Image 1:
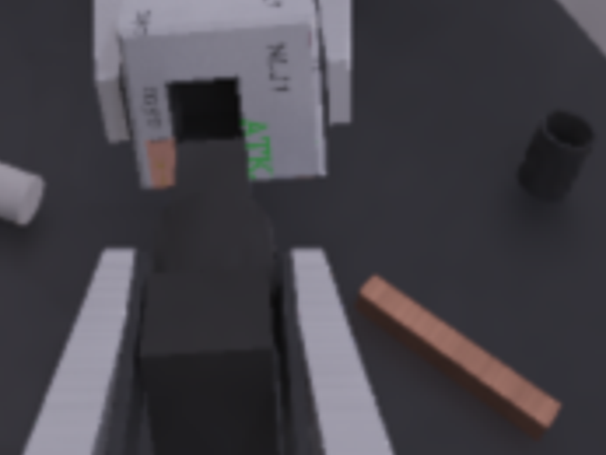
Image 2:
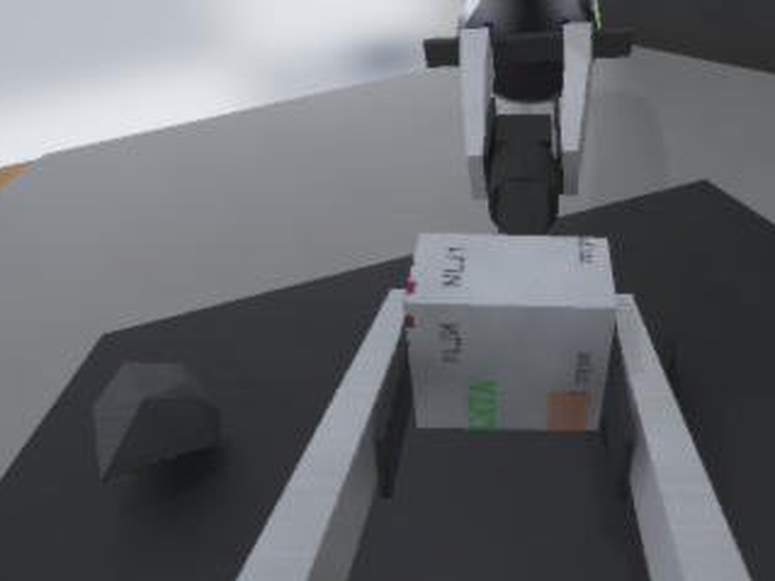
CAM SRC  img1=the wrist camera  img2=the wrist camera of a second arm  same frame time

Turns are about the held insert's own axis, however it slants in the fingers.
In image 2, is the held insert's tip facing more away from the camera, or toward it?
Toward
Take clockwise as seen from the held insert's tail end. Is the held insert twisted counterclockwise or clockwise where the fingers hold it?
Counterclockwise
